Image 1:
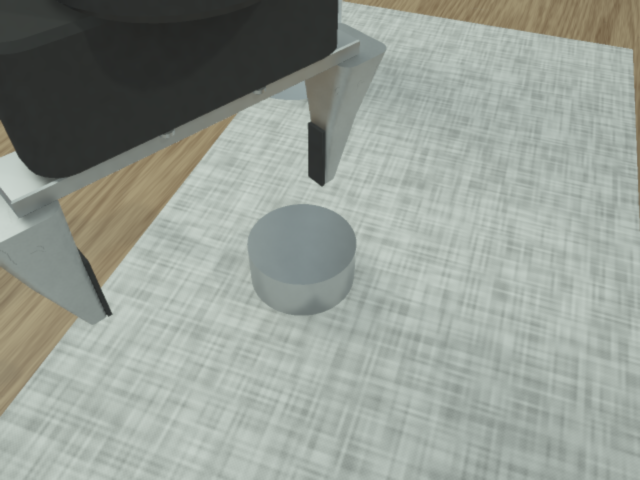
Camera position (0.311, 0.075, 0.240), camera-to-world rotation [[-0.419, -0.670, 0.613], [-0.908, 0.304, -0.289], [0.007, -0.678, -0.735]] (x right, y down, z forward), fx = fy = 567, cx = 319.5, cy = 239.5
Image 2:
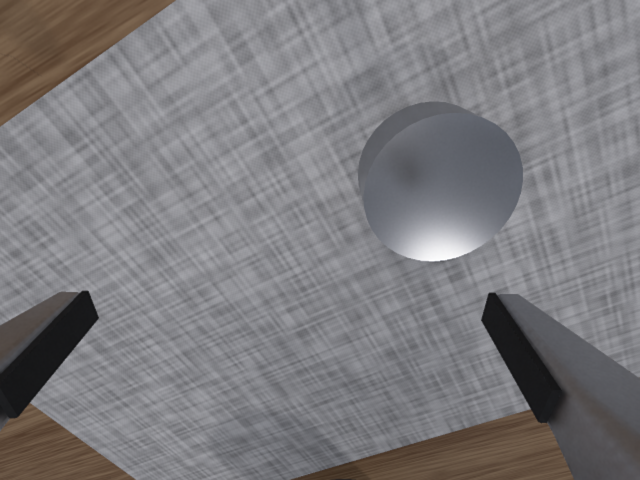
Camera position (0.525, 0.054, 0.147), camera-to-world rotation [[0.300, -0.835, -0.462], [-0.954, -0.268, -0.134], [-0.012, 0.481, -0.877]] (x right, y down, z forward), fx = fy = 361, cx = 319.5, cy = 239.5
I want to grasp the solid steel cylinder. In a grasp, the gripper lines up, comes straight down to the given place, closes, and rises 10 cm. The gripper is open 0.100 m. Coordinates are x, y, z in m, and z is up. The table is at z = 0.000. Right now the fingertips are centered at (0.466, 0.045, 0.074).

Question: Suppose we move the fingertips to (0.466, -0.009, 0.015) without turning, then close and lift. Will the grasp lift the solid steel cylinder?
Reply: No

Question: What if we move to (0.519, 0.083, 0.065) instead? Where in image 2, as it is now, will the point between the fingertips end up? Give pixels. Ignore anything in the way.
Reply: (174, 26)

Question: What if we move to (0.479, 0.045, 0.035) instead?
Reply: (309, 200)

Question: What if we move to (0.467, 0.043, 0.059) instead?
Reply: (301, 271)

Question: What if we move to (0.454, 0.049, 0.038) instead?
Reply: (277, 262)
